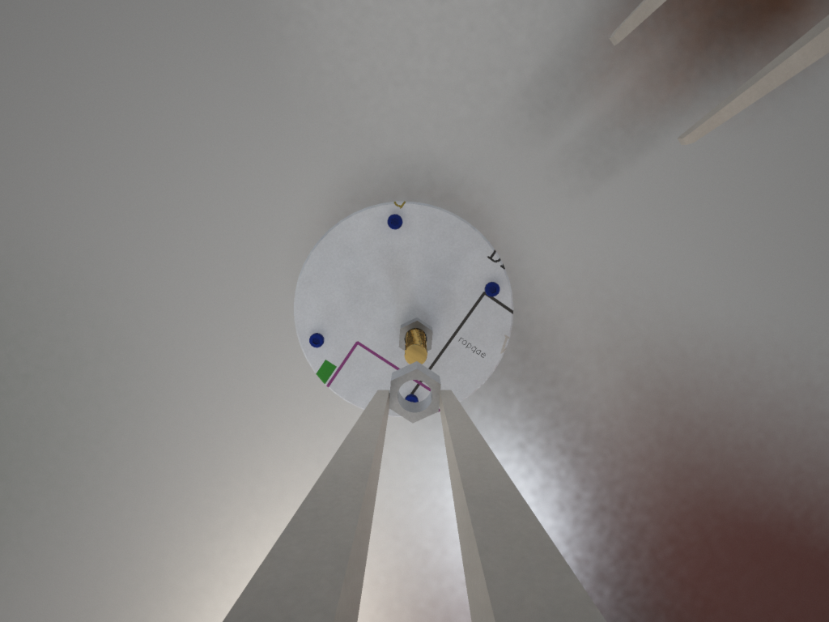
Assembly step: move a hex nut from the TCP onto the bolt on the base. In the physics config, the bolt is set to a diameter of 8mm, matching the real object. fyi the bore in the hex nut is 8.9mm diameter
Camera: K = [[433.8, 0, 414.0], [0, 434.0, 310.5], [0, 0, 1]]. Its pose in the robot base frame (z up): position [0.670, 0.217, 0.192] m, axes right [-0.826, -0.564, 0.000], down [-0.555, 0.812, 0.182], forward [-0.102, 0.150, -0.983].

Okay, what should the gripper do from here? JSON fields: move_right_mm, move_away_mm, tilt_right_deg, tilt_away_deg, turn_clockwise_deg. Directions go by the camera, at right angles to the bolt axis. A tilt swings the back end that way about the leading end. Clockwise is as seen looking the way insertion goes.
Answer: {"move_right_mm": 0.4, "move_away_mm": 0.0, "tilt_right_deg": 0, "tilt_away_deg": 0, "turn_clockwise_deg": 0}
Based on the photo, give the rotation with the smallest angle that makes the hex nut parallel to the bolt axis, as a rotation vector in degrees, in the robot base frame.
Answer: [0, 0, 0]
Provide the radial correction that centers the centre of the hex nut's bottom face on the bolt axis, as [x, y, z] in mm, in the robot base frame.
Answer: [-0.3, -0.2, 0.0]
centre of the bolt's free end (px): (415, 355)
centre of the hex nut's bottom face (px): (414, 386)
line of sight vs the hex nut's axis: 20°
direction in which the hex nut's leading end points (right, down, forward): [0.00, -0.18, 0.98]
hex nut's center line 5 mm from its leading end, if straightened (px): (414, 393)
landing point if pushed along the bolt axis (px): (414, 355)
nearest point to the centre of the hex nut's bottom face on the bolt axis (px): (416, 386)
